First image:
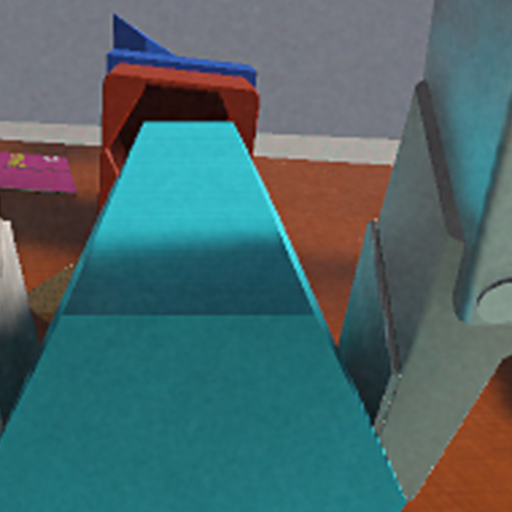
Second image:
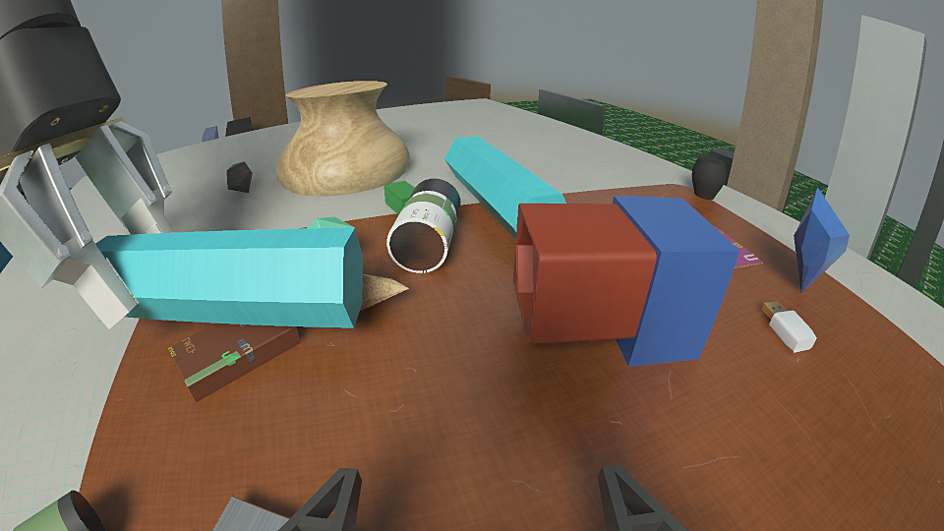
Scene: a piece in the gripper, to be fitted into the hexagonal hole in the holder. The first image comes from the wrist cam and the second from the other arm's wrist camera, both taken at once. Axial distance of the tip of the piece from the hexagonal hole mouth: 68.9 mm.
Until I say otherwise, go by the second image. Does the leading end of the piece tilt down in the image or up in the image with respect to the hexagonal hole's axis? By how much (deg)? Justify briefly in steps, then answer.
Leading end at (353, 277)
50 mm back along its center line: (243, 277)
If it were straight, that would be at (243, 279)
The difference has a component of 2.1 px up in the image
At about 2.34 px/mm, that's 2.1 / 2.34 = 0.9 mm
Its back end leans asin(0.9 / 50) = 1° that way, so its leading end points down in the image
So: Down, 1°
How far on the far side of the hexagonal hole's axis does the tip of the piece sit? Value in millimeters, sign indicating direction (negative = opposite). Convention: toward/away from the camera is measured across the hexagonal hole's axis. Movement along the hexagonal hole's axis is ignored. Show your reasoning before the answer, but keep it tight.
Leading end at (353, 277), hexagonal hole at (523, 270)
Gap along the axis ≈ 68.9 mm
Pushed straight in, it lands at (524, 274)
Its miss has a component of 1.0 px toward the camera
Scale that way ≈ 0.43 px/mm
Offset = 1.0 / 0.43 = 2.3 mm
So: -2.3
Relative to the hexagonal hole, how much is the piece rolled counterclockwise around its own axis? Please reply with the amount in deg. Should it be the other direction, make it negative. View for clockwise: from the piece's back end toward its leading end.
+6
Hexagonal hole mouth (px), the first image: (176, 157)
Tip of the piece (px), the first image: (188, 205)
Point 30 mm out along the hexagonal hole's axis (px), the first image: (176, 174)
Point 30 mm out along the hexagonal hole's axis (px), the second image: (450, 272)
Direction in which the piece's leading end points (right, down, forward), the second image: [1.00, 0.00, 0.05]
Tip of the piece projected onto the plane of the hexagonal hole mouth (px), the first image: (185, 158)
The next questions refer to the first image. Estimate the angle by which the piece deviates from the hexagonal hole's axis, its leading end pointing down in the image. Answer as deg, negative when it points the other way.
+1
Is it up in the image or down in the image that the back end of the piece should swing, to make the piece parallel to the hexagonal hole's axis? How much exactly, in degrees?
Down, 1°
